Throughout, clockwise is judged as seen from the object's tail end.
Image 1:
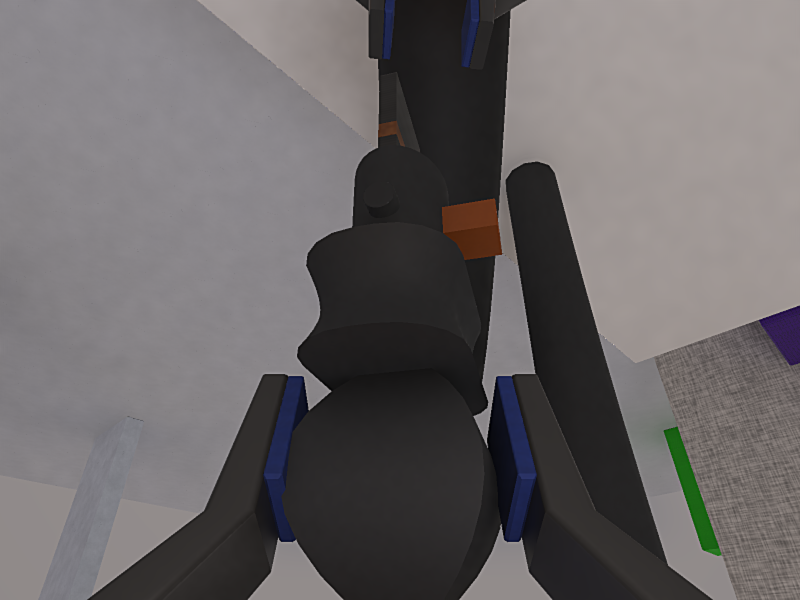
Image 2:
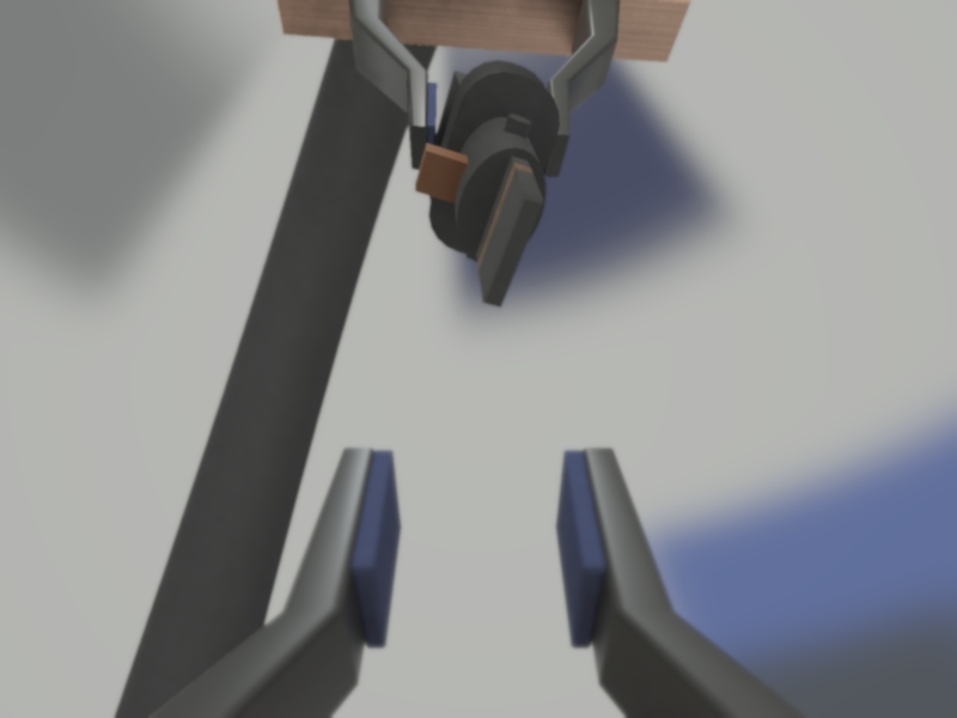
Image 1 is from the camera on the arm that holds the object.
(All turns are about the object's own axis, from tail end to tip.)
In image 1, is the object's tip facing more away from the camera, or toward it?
Away

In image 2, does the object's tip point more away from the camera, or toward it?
Toward

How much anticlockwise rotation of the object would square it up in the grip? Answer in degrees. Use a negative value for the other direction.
-14
